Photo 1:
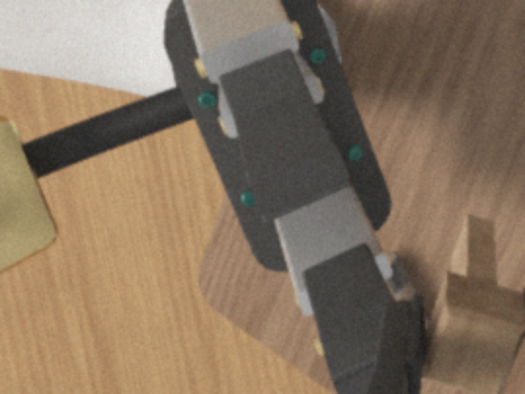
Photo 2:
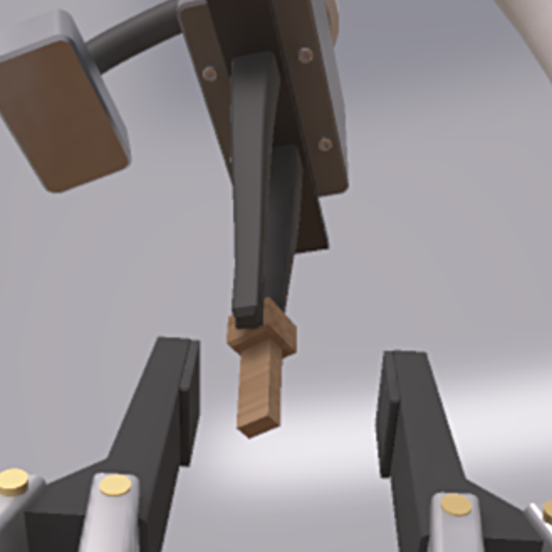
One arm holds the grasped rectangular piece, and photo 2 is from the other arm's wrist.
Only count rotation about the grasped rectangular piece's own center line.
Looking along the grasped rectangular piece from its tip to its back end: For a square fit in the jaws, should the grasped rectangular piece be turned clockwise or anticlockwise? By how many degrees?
22° clockwise
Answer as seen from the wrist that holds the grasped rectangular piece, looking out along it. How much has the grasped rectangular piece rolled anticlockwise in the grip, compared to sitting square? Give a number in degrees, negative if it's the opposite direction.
-22
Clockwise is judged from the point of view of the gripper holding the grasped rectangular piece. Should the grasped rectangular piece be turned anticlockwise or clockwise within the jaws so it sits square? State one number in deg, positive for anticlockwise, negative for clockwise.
22
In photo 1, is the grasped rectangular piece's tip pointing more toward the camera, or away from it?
away
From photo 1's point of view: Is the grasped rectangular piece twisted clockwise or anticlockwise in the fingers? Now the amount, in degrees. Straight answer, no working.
22° clockwise
